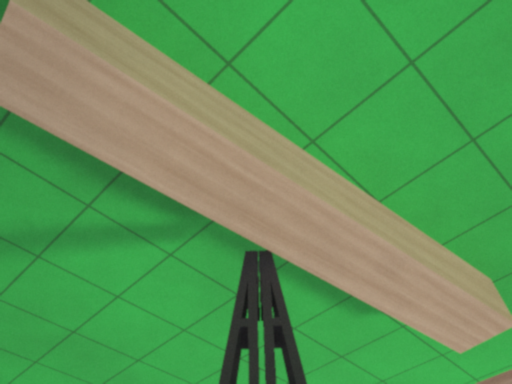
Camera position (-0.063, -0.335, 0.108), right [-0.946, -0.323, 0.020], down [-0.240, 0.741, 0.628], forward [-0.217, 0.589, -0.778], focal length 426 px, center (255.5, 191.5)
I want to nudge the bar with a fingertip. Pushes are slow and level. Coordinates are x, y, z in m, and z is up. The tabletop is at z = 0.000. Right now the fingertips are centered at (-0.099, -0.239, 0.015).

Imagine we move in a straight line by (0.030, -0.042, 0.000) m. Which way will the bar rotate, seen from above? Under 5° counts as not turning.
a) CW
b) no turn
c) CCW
a

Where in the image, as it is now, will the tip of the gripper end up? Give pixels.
(199, 124)

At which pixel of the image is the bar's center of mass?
(307, 212)

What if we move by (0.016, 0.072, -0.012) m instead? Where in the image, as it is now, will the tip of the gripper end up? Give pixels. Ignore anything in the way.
(169, 337)

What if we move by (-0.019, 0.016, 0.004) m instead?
(294, 310)
